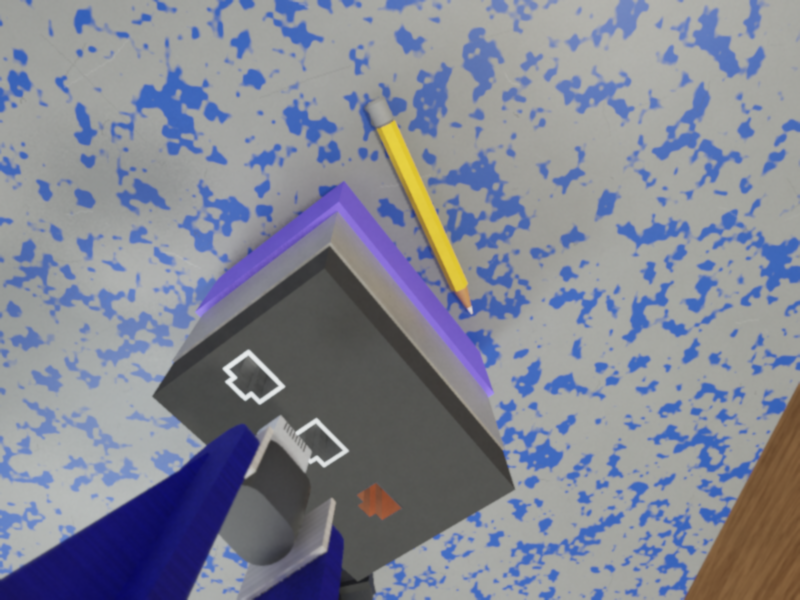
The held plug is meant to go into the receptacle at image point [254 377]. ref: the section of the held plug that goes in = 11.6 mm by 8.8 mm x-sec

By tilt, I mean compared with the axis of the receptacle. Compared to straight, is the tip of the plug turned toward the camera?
No

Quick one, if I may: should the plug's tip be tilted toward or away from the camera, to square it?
Toward

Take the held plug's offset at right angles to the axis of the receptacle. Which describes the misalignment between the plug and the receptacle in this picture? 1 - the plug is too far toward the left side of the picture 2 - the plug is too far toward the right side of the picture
2

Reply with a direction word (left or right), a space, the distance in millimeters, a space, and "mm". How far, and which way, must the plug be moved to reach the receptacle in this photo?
left 11.8 mm

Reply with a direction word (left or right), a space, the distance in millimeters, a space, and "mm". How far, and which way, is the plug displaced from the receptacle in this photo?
right 11.8 mm

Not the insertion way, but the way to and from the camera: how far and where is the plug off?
1.4 mm too far from the camera

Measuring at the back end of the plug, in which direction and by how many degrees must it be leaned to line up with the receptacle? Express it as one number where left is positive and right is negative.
-5°

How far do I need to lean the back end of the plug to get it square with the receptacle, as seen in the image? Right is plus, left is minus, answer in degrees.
5°

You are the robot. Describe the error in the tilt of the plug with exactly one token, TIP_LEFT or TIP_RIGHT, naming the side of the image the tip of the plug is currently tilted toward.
TIP_RIGHT
